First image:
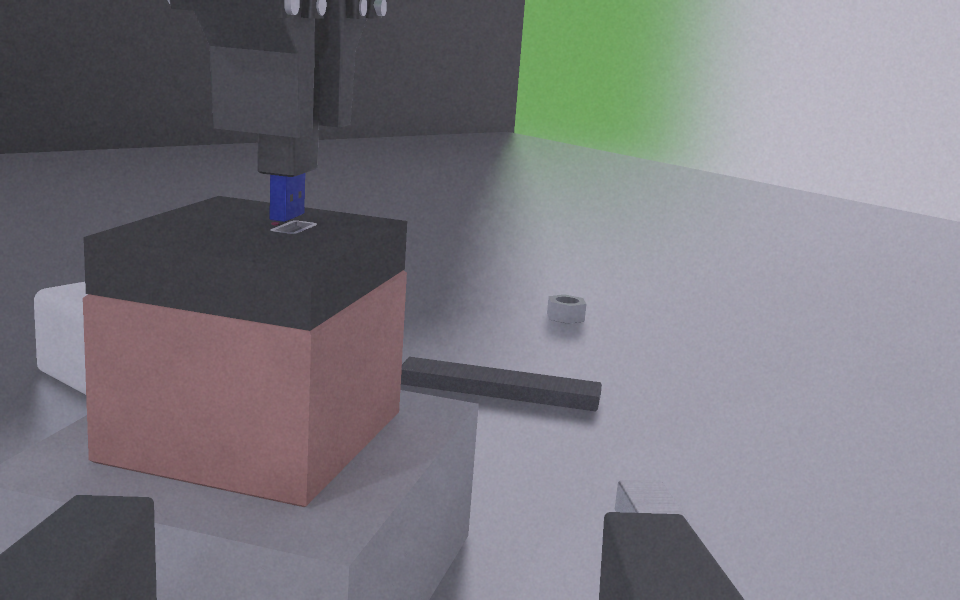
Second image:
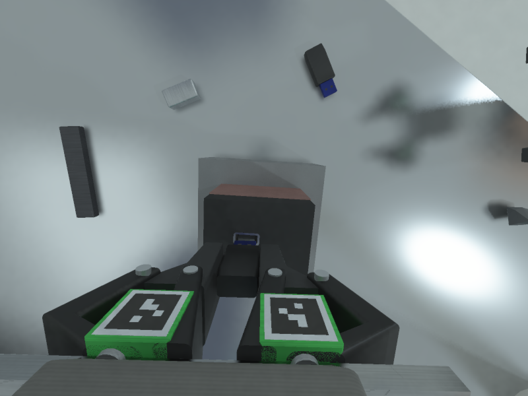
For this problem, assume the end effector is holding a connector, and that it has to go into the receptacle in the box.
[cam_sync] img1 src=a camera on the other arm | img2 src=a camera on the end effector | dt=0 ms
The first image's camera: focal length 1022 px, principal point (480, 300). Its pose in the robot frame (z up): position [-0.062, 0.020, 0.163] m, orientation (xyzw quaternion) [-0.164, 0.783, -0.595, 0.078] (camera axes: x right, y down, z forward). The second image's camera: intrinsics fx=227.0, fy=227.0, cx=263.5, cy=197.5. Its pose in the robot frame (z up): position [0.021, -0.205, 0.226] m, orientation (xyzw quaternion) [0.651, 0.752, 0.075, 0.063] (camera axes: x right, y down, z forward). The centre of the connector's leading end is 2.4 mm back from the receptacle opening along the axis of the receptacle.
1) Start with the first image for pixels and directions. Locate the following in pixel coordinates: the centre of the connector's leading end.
(287, 216)

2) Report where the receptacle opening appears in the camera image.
(294, 227)

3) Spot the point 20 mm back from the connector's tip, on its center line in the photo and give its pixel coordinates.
(288, 139)

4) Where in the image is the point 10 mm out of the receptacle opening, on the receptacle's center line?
(295, 188)

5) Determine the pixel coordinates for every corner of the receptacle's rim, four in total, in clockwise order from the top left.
(274, 230), (295, 221), (313, 223), (292, 233)

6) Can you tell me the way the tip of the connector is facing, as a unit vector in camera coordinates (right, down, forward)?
[-0.07, 0.96, 0.28]

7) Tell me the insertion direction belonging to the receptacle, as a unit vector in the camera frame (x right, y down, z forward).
[-0.07, 0.96, 0.28]

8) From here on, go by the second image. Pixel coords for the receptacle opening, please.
(246, 239)

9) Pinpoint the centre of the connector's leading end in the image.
(245, 244)

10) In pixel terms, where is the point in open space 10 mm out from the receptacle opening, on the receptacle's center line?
(245, 246)

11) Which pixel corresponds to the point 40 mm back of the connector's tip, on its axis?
(237, 284)

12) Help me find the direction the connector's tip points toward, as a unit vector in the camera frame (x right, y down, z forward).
[0.00, -0.20, 0.98]

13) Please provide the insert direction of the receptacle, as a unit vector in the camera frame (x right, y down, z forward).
[0.00, -0.20, 0.98]

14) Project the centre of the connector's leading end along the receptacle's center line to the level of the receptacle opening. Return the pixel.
(245, 242)

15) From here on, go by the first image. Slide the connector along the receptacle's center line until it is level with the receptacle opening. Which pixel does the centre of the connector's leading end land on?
(287, 225)

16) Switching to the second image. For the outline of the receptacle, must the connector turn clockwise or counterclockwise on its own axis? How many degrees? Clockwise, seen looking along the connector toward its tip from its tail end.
Clockwise, 1.6°

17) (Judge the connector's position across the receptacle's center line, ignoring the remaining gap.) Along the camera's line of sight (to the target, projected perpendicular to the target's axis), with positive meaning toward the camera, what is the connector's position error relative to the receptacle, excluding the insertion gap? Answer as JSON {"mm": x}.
{"mm": -2}

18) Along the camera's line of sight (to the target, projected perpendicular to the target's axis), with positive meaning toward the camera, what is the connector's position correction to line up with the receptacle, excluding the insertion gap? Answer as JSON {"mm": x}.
{"mm": 2}

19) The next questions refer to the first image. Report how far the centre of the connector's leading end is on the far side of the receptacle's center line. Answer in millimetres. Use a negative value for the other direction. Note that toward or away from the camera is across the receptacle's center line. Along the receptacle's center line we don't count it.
1
